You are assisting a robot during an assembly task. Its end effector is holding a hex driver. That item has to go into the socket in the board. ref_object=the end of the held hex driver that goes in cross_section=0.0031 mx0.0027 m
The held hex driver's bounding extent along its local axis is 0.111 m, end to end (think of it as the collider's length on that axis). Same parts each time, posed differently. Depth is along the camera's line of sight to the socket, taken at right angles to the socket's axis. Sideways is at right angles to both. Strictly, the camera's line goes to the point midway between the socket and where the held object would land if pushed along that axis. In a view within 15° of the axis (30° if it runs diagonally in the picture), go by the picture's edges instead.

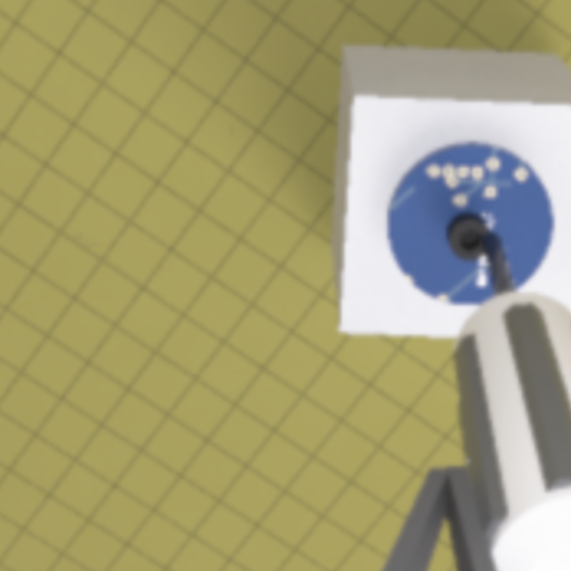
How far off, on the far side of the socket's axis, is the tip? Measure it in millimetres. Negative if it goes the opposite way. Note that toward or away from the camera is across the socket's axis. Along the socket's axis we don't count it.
-0.9
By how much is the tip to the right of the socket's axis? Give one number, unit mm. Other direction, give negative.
3.1
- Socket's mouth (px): [470, 240]

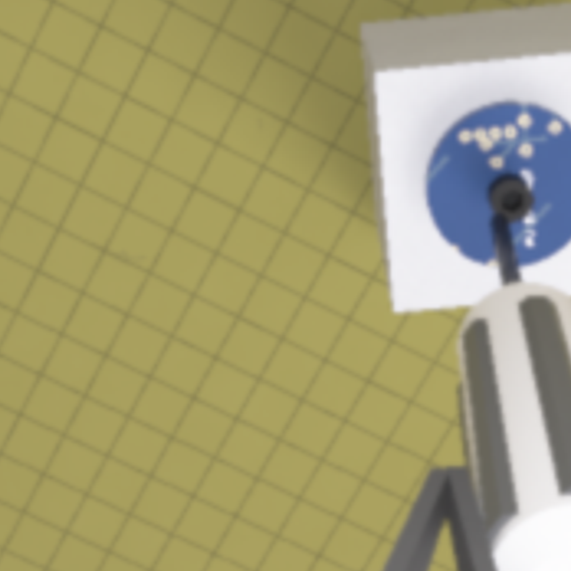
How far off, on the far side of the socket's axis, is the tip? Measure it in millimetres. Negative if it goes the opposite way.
0.7
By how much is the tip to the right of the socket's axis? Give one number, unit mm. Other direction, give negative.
-3.2
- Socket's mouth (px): [512, 201]

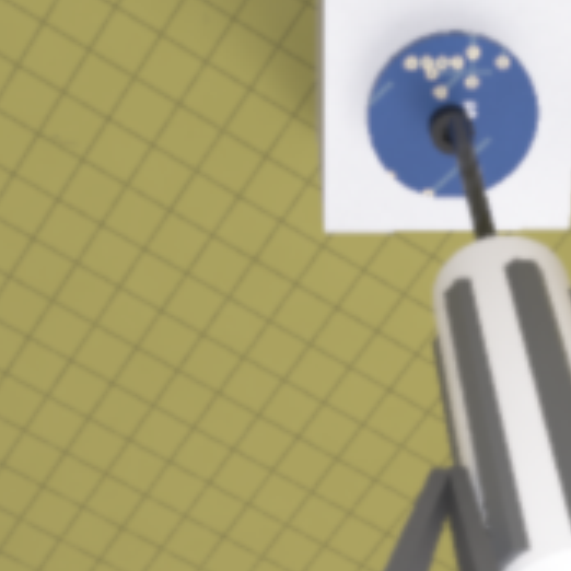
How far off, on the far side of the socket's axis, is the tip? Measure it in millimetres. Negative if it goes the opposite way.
-3.7
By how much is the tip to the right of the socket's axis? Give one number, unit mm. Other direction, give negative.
1.3
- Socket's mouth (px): [452, 134]

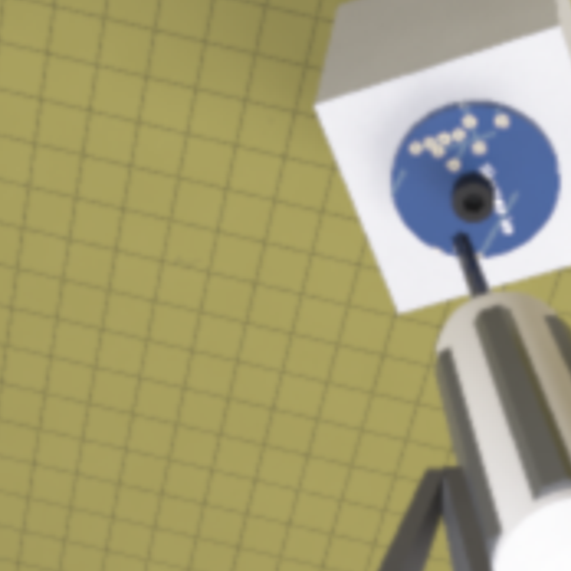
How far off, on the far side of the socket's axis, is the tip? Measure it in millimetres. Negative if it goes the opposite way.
3.5
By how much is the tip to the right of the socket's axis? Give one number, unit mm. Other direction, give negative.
-1.8
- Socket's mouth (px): [473, 203]

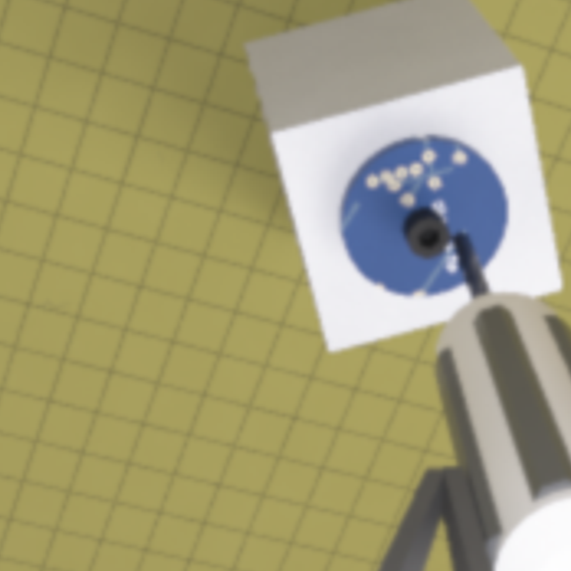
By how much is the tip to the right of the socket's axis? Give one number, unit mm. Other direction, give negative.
4.3
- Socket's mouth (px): [429, 238]

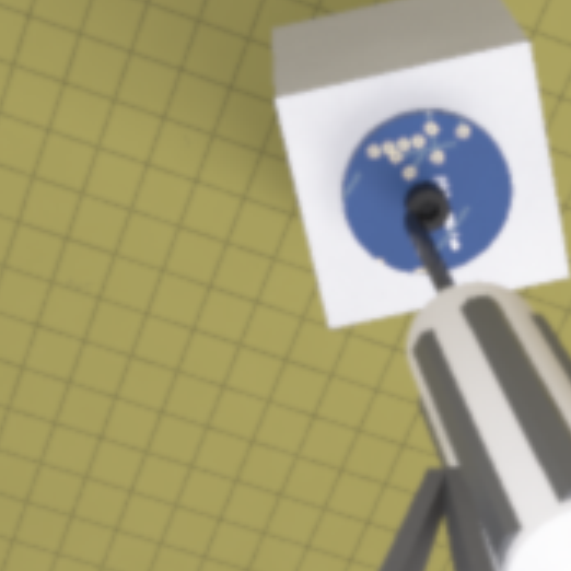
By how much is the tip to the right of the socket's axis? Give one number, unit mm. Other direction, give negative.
-2.9
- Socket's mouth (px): [428, 211]

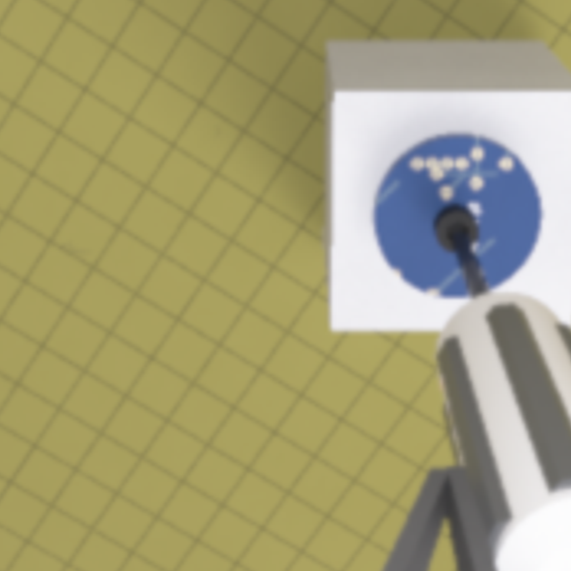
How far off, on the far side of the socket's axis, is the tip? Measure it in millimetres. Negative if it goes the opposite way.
0.0
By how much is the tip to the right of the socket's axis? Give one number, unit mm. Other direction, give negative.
0.0
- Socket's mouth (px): [457, 232]

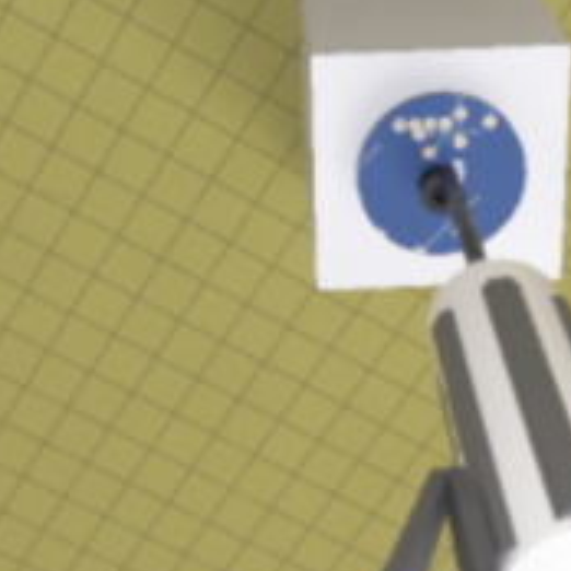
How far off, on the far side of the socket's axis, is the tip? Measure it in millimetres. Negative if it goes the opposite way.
-4.8
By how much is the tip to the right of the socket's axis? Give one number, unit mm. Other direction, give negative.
1.8
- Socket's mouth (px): [442, 194]
